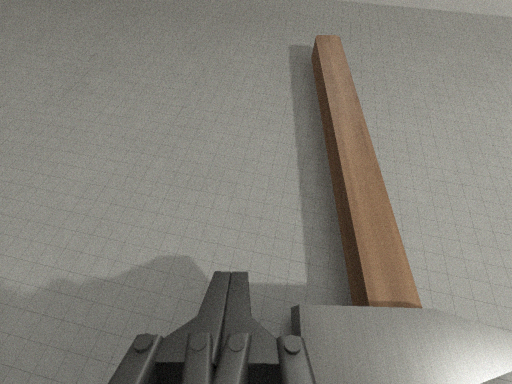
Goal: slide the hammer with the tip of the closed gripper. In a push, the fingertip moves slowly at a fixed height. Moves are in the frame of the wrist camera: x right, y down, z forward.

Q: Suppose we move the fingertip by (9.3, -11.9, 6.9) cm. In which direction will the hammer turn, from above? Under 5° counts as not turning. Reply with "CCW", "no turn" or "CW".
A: CW

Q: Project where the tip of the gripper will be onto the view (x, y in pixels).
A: (368, 87)

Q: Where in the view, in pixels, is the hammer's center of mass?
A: (379, 298)

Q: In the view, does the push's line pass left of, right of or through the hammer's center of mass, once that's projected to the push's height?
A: Left of it

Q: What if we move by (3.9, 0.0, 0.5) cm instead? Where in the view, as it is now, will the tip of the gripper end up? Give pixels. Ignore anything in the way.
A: (320, 287)
